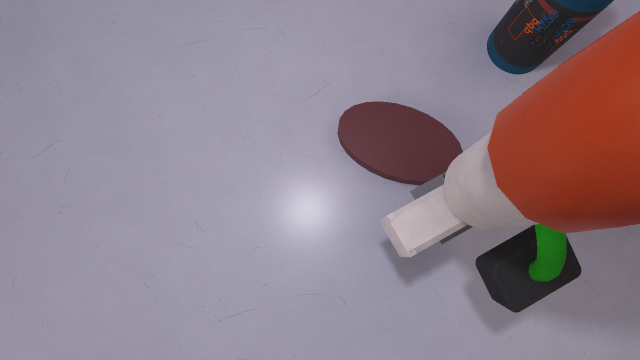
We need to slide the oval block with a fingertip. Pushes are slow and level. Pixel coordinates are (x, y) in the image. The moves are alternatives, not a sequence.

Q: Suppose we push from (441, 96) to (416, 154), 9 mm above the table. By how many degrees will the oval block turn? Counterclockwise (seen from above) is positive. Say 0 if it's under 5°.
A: -35

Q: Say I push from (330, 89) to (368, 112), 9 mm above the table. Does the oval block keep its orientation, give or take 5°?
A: Yes.

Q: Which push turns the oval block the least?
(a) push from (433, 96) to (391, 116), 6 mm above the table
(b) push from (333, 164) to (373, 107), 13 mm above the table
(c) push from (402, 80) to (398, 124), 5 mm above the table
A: (c)
